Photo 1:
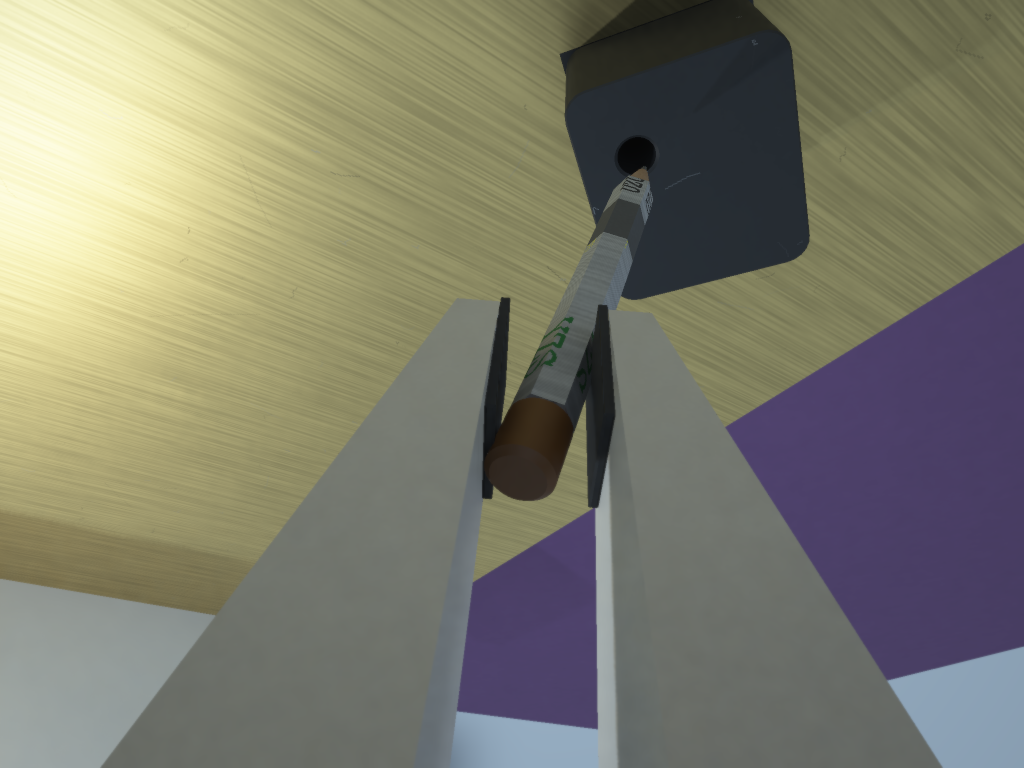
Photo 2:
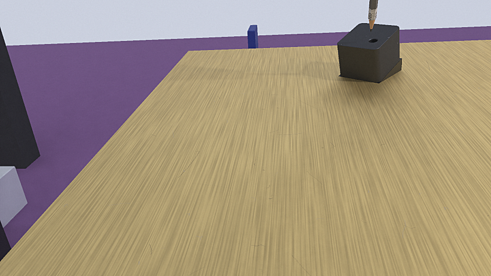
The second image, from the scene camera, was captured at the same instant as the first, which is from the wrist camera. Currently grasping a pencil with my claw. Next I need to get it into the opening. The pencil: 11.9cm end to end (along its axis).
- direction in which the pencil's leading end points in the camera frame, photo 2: [0.15, 0.65, 0.75]
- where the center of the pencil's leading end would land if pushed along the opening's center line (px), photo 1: (640, 150)
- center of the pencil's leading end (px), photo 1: (644, 168)

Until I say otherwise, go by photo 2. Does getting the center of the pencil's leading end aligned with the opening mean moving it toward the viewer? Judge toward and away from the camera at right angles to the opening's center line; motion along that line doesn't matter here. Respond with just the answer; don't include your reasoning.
no
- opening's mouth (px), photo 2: (373, 40)
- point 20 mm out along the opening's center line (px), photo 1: (642, 186)
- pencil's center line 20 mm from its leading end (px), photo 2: (372, 17)
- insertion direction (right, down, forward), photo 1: [0.07, -0.63, 0.78]
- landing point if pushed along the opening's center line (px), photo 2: (371, 40)

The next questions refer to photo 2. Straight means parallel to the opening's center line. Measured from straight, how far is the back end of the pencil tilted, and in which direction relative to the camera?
11°, toward the camera
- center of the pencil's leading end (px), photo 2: (370, 31)

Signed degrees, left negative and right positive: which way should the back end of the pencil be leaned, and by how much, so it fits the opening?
-7°

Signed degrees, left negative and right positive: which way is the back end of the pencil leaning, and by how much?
+7°
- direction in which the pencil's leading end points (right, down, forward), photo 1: [0.28, -0.57, 0.77]
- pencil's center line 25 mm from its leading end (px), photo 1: (629, 204)
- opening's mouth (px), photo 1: (636, 157)
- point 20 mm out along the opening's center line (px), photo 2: (372, 25)
